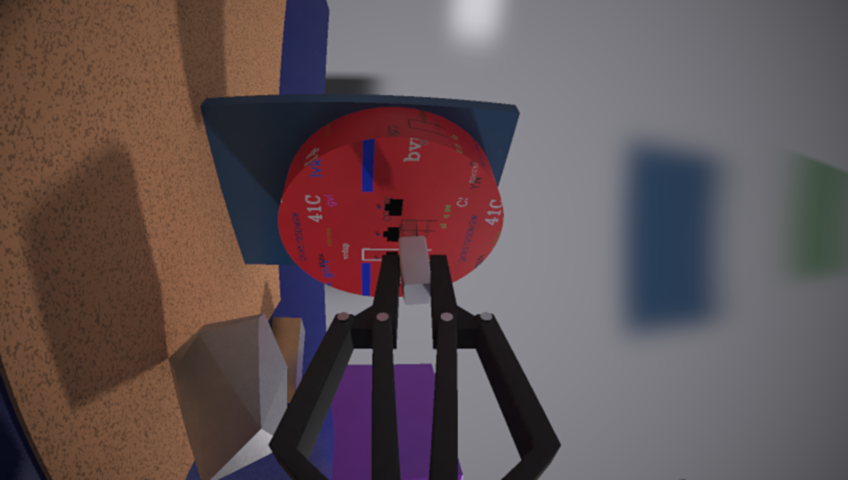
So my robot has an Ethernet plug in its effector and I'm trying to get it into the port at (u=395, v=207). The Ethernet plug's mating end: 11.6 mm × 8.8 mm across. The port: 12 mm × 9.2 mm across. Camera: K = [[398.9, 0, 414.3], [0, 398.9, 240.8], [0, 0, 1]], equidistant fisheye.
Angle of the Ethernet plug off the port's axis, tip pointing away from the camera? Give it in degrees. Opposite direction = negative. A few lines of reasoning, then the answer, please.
Tip at (409, 226)
30 mm back along its center line: (414, 272)
If it were straight, that would be at (413, 272)
The difference has a component of 0.1 px closer to the camera
At about 1.3 px/mm, that's 0.1 / 1.3 = 0.1 mm
Its back end leans asin(0.1 / 30) = 0° that way
Answer: 0
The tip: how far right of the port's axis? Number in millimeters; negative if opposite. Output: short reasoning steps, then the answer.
Tip at (409, 226), port at (395, 207)
Gap along the axis ≈ 6.3 mm
Pushed straight in, it lands at (408, 218)
Its miss has a component of 12.2 px right
Scale that way ≈ 1.92 px/mm
Offset = 12.2 / 1.92 = 6.4 mm
Answer: 6.4
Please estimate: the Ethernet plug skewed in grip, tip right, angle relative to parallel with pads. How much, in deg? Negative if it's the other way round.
-5
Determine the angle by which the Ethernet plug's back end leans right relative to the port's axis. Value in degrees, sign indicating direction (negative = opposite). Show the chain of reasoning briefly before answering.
Tip at (409, 226)
30 mm back along its center line: (414, 272)
If it were straight, that would be at (413, 272)
The difference has a component of 1.0 px right
At about 2.14 px/mm, that's 1.0 / 2.14 = 0.5 mm
Its back end leans asin(0.5 / 30) = 1° that way, so its tip points left
Answer: 1
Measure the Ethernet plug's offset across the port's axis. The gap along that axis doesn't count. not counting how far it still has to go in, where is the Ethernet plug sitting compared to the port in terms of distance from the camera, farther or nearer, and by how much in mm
farther, 8.3 mm
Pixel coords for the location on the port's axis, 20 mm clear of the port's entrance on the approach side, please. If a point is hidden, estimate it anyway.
(397, 236)
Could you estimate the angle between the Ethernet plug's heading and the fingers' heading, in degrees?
17°
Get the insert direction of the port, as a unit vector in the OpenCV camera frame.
[-0.07, -0.74, 0.67]
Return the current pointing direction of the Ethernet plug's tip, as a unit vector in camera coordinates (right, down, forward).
[-0.09, -0.74, 0.67]
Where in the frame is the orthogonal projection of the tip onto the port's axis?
(396, 216)
